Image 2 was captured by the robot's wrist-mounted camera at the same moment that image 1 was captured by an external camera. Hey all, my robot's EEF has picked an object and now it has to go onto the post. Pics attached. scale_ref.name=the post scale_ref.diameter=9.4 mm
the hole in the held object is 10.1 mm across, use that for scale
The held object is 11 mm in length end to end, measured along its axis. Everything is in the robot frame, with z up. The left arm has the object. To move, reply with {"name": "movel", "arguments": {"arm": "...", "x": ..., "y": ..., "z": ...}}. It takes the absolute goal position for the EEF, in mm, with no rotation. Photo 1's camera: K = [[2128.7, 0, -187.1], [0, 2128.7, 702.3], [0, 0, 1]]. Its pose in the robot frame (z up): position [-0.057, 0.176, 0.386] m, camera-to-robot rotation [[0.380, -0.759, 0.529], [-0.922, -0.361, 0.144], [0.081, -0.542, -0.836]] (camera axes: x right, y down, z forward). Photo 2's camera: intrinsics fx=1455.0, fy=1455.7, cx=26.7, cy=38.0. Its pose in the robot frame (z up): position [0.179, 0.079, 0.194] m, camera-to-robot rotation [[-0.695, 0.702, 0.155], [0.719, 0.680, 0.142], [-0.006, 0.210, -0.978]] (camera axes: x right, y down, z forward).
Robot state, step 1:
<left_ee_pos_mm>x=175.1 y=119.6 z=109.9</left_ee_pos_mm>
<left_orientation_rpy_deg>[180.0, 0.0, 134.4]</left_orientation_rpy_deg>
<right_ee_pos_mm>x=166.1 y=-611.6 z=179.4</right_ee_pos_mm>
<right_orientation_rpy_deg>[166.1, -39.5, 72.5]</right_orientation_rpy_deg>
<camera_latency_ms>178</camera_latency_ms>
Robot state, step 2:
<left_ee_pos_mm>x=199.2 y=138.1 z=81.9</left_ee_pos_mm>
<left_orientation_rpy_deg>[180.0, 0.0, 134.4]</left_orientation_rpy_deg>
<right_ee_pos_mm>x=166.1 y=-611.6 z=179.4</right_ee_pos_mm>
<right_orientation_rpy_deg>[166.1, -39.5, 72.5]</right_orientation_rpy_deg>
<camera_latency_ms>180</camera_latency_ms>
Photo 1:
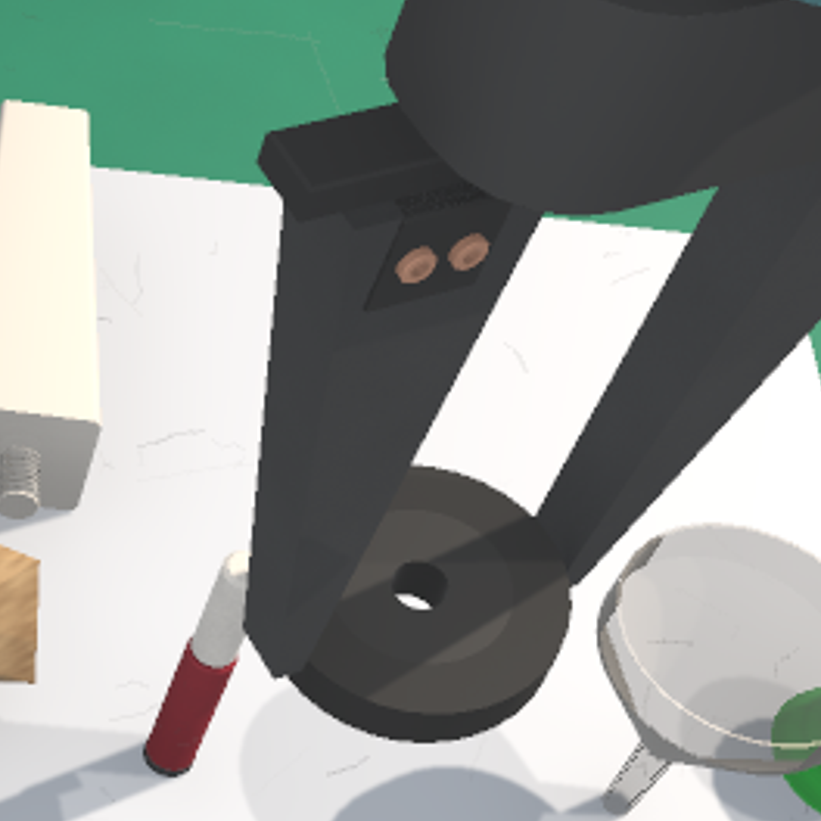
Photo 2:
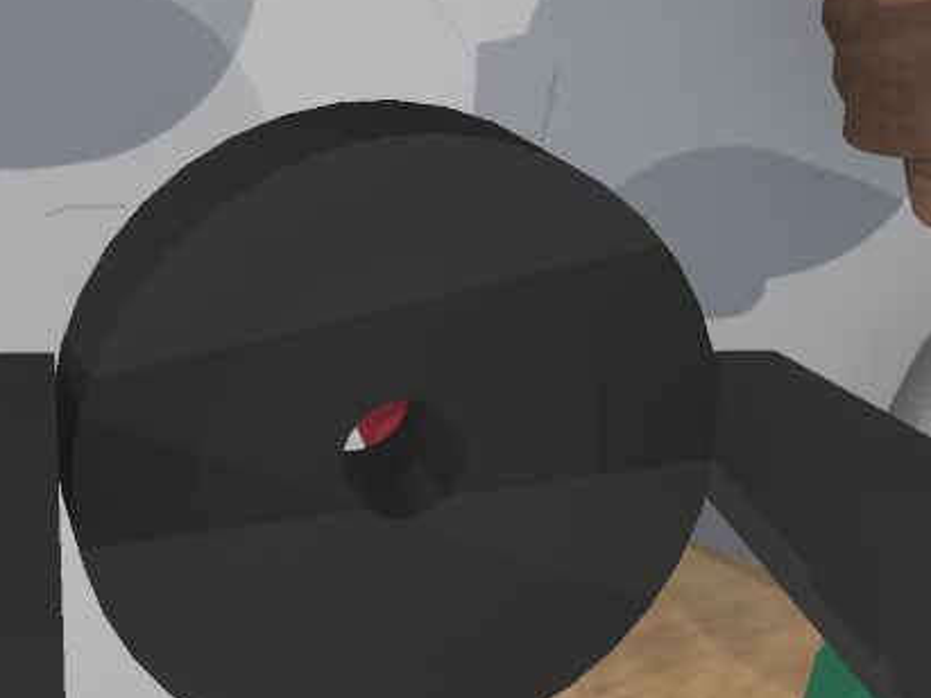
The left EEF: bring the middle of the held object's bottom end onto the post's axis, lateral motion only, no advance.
{"name": "movel", "arguments": {"arm": "left", "x": 205.8, "y": 167.8, "z": 81.9}}

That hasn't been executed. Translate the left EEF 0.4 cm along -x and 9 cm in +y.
{"name": "movel", "arguments": {"arm": "left", "x": 195.2, "y": 228.1, "z": 81.9}}
